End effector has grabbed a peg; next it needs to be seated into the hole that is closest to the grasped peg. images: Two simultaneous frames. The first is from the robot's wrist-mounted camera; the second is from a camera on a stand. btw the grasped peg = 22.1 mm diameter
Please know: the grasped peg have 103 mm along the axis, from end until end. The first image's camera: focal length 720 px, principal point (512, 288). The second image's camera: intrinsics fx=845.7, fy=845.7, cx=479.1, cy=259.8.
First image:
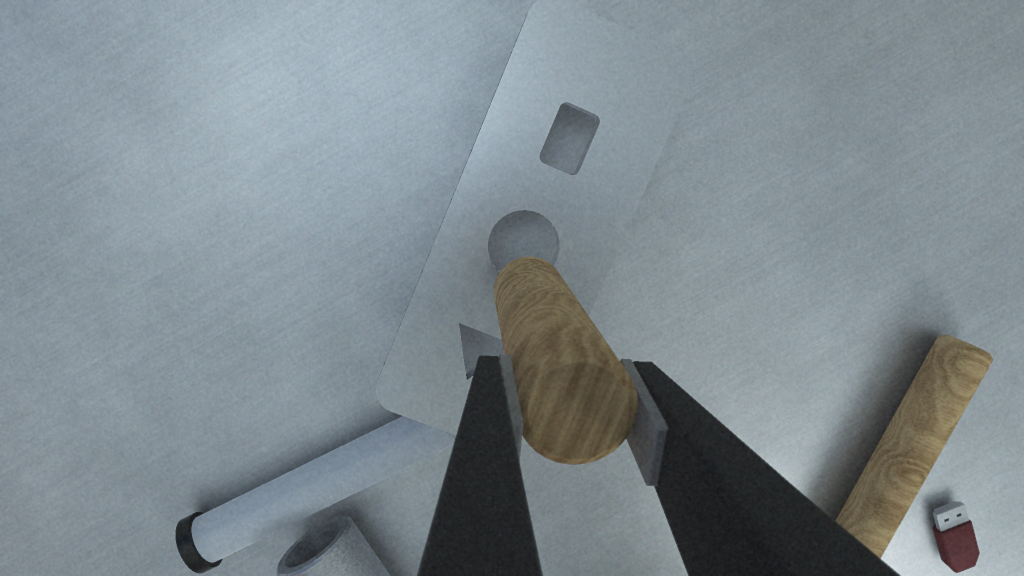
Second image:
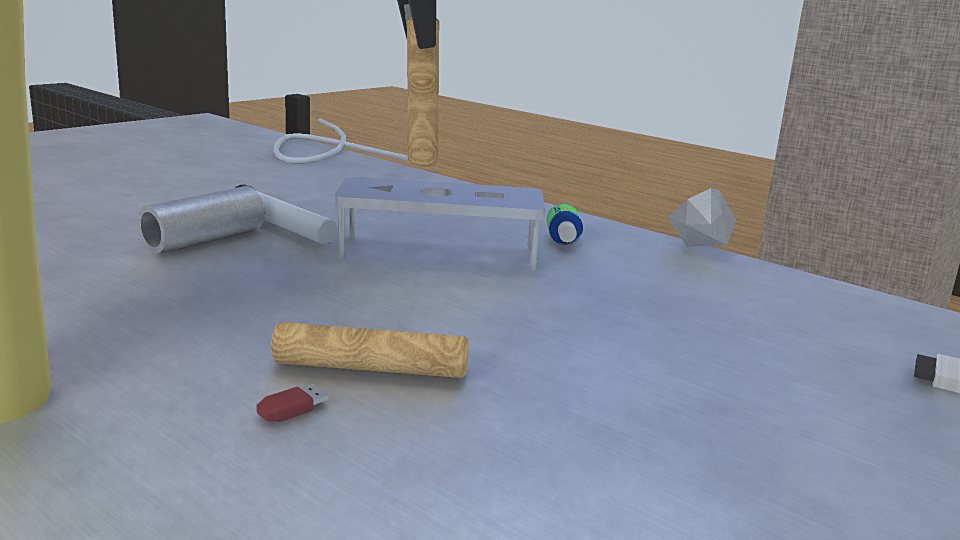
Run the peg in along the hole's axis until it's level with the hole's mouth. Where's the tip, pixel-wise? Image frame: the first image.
(521, 279)
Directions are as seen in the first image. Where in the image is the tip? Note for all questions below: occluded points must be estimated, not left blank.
(528, 289)
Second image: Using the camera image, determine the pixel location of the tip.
(422, 164)
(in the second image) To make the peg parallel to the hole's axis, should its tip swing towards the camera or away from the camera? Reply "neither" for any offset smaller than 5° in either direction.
neither
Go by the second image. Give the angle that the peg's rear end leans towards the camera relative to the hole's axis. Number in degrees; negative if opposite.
-1
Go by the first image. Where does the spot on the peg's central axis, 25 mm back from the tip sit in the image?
(535, 308)
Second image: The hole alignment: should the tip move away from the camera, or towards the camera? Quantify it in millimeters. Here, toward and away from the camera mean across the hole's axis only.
3 mm away
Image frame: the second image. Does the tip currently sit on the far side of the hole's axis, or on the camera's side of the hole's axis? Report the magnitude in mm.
3 mm to the camera's side
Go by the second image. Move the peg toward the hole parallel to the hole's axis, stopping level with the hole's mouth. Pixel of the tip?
(421, 192)
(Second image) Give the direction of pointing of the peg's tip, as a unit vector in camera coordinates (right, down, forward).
[-0.02, 0.95, 0.32]
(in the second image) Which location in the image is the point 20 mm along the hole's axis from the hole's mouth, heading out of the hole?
(437, 165)
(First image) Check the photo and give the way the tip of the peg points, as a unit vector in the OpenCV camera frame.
[-0.06, -0.21, 0.98]
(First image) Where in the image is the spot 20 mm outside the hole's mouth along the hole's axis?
(530, 254)
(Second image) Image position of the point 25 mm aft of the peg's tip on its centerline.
(422, 130)
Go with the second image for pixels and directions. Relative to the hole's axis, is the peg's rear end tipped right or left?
left
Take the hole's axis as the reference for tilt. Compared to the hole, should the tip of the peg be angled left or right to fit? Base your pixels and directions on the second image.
Left.
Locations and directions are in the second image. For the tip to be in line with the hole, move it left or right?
right
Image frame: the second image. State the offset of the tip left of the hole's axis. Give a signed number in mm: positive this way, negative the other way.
11
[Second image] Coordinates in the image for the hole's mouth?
(436, 191)
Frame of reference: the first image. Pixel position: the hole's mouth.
(523, 246)
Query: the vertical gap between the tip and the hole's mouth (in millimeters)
21
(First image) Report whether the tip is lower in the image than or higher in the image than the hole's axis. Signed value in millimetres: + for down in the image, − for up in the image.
11
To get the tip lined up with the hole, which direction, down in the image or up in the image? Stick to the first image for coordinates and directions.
up
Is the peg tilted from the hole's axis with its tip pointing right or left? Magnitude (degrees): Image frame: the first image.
2° right
